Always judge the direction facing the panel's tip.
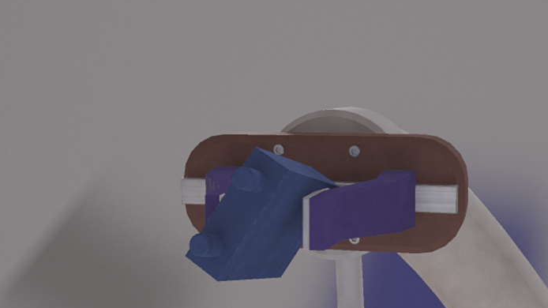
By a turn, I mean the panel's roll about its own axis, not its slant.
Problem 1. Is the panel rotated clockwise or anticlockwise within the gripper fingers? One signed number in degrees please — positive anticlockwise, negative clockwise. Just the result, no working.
-32

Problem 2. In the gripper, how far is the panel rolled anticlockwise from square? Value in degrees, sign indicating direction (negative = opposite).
-32
